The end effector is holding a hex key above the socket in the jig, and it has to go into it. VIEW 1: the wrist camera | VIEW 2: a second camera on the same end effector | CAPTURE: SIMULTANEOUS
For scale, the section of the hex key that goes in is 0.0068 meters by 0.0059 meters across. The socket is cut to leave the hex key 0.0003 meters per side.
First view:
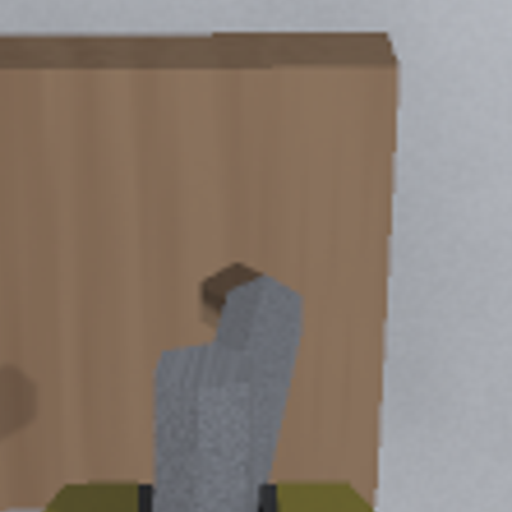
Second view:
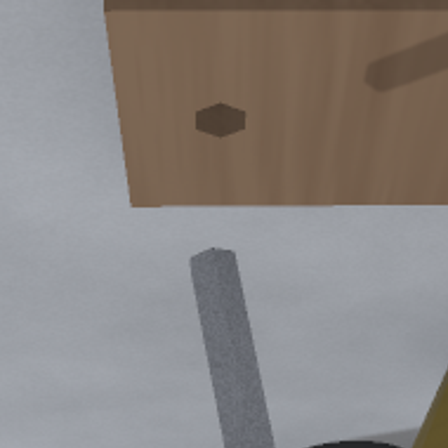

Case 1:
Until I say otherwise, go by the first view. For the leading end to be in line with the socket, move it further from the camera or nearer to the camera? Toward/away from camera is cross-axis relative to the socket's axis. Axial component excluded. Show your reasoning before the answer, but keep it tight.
The first view: leading end at (265, 311), socket at (237, 301)
The second view: leading end at (211, 258), socket at (220, 120)
Let g be the gap along the axis, d the offset away from the first view's camera, and s the offset to the right in the first view
s ≈ 2.2 mm
In the first view it looks 1.1 mm out along the axis: 0.41 g + 0.91 d - 0.01 s = 1.1
In the second view it looks 17.3 mm out along the axis: 0.82 g - 0.57 d + 0.08 s = 17.3
Solving: g = 16.6 mm, d = -6.2 mm
So: Further

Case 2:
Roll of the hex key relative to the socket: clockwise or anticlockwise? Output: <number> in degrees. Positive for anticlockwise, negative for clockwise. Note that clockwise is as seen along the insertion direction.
0

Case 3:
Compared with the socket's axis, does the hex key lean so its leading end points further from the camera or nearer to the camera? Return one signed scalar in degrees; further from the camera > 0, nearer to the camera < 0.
1

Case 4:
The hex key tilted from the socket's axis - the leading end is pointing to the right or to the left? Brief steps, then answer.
Leading end at (265, 311)
30 mm back along its center line: (218, 492)
If it were straight, that would be at (292, 495)
The difference has a component of 73.1 px to the left
At about 14.8 px/mm, that's 73.1 / 14.8 = 4.9 mm
Its rear end leans asin(4.9 / 30) = 9° that way, so its leading end points to the right
So: Right
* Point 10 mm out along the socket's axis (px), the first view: (243, 350)
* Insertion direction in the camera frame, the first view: [-0.02, -0.51, 0.86]
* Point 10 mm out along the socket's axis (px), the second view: (221, 187)
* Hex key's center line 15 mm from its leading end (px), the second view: (232, 362)
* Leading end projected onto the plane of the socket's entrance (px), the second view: (210, 149)
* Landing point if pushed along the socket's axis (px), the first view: (253, 231)

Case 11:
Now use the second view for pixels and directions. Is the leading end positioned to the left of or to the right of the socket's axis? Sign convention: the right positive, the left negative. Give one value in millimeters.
-1.3
